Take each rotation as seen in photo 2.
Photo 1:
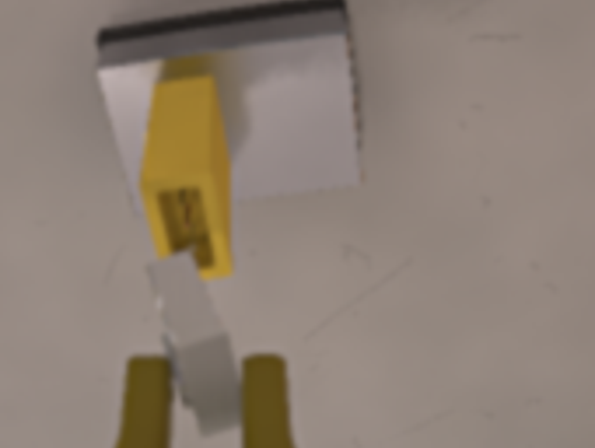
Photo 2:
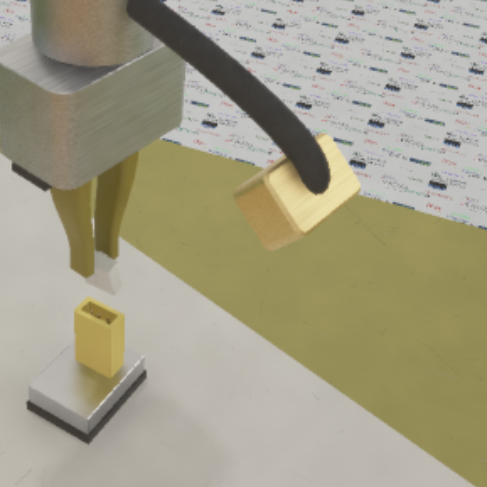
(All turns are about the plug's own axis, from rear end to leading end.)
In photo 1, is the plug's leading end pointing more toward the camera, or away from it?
Away
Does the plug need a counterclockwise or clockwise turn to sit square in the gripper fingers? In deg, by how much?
10.2° clockwise
